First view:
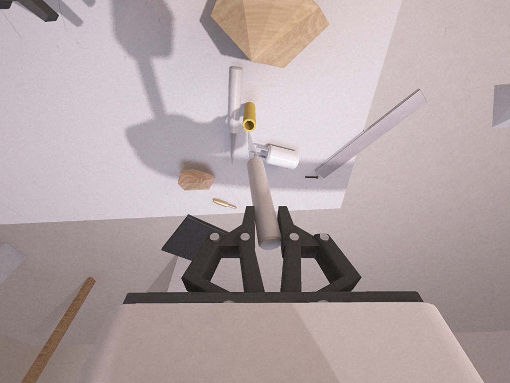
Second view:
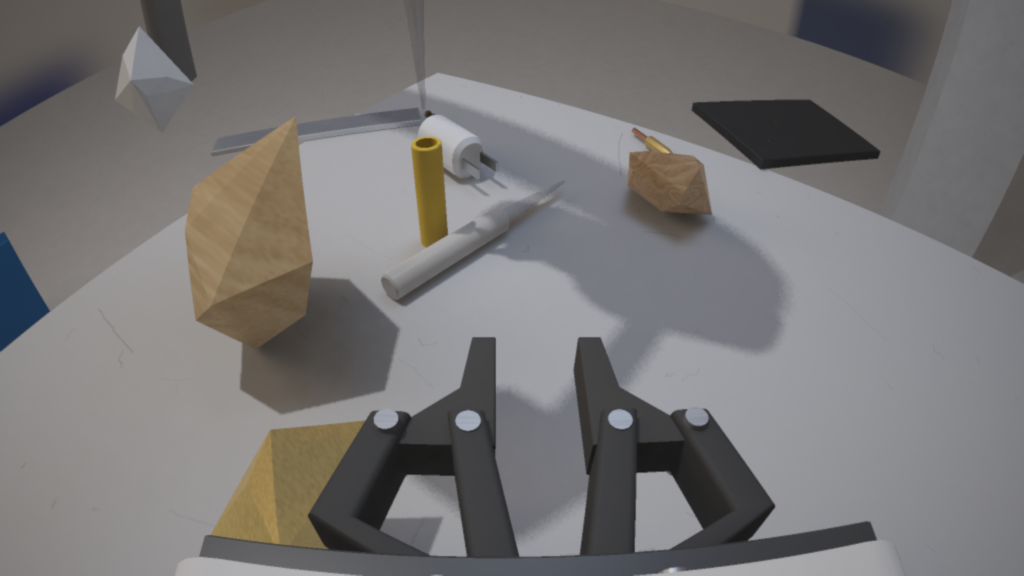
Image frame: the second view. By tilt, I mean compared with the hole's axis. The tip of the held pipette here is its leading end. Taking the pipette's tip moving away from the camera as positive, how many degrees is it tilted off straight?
-7°
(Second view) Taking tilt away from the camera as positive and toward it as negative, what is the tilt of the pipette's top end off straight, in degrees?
+7°
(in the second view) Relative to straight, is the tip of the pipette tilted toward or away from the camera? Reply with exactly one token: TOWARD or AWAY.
TOWARD
